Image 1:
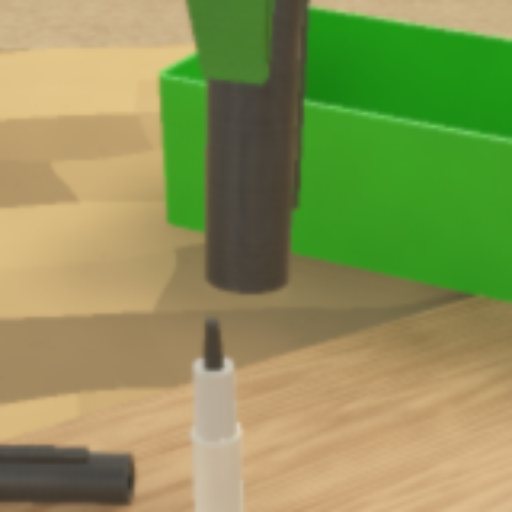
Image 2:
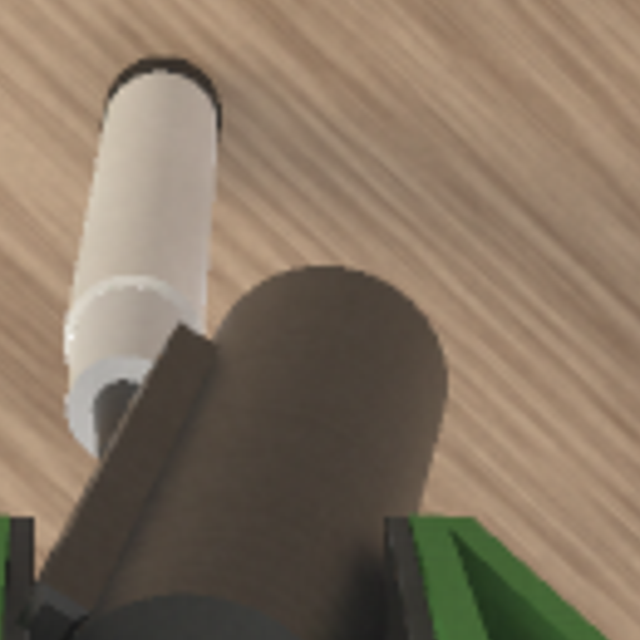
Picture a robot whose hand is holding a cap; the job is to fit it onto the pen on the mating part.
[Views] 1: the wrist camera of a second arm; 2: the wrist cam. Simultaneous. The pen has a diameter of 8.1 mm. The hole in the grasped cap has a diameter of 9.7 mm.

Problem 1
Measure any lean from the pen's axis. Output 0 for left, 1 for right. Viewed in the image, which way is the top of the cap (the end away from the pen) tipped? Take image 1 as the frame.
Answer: 1
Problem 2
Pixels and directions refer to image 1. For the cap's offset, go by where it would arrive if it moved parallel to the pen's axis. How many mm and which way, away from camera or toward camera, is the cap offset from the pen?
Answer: 15.1 mm toward the camera.
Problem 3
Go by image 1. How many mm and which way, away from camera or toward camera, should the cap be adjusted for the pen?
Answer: 15.1 mm away from the camera.
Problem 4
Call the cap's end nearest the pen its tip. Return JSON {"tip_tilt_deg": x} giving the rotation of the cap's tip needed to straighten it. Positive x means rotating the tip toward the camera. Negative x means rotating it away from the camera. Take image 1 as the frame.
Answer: {"tip_tilt_deg": -7}
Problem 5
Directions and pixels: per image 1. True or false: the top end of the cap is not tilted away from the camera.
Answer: False
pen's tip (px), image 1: [212, 321]
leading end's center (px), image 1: [246, 279]
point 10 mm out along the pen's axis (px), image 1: [210, 269]
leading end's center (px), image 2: [327, 380]
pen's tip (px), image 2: [117, 458]
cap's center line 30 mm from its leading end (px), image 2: [257, 569]
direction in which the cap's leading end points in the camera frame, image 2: [0.17, -0.35, 0.92]
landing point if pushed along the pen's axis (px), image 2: [324, 298]
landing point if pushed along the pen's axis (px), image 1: [248, 364]
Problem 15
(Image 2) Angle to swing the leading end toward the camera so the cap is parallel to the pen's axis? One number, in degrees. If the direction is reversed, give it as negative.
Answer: 0
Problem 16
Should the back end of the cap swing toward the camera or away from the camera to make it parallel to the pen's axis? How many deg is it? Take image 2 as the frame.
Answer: 0 degrees
